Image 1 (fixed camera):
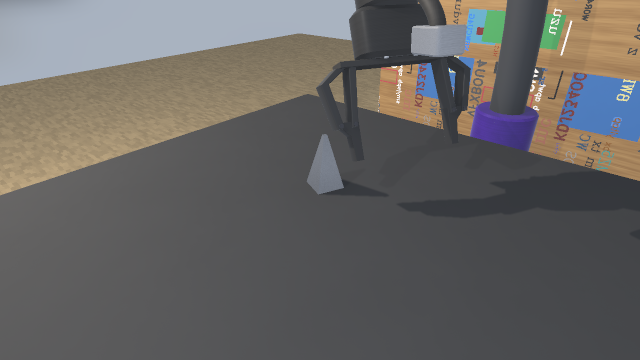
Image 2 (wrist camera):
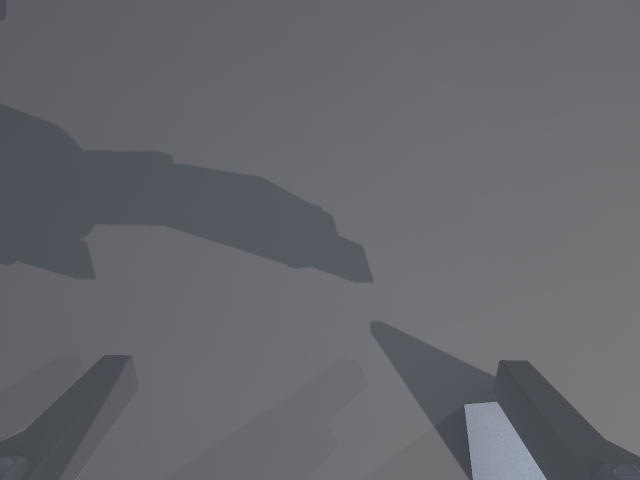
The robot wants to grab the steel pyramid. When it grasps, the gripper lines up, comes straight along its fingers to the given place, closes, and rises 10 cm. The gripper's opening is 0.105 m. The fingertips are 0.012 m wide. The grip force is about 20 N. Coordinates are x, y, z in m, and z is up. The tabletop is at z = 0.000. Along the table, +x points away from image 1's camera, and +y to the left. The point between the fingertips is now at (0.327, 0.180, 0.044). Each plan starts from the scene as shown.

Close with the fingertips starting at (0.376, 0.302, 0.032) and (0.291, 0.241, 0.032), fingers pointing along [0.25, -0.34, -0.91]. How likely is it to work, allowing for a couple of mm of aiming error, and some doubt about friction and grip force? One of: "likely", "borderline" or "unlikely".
likely

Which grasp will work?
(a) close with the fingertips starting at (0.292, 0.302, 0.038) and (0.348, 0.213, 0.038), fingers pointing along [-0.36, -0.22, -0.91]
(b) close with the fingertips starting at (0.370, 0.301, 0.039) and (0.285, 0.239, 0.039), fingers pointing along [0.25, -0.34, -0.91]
(b)

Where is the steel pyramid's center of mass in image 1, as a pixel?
(324, 171)

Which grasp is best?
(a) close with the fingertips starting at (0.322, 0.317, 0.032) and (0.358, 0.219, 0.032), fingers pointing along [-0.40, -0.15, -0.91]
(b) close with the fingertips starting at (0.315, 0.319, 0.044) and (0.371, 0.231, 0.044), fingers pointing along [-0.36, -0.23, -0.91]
(a)

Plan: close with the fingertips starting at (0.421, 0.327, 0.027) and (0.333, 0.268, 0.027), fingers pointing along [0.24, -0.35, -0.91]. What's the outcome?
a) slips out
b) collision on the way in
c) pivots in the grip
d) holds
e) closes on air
b

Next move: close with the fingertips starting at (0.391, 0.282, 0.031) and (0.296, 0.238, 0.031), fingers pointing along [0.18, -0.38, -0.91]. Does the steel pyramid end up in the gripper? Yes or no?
Yes

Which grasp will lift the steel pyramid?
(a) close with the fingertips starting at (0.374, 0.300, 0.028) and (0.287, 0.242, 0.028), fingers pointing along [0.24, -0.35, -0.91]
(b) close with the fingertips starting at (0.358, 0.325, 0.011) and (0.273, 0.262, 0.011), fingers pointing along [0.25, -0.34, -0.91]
(a)

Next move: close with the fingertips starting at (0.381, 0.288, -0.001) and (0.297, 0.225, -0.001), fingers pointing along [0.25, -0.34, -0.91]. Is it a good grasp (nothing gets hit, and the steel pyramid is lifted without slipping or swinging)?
No

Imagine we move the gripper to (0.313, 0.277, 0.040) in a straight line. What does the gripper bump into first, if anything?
Nothing

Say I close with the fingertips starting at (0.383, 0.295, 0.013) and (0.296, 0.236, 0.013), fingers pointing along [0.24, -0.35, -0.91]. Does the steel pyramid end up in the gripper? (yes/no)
yes

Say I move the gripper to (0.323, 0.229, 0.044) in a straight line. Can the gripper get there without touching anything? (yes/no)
yes
